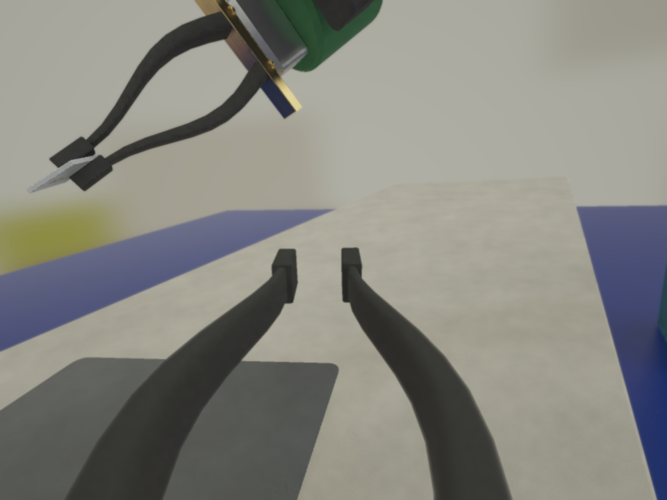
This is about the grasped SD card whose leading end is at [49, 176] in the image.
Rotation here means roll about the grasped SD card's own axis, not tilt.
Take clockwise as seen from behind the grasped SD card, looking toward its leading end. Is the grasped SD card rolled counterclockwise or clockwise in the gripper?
Counterclockwise
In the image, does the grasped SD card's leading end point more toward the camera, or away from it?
Toward
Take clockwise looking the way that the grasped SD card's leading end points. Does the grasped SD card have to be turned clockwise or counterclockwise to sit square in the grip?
Clockwise
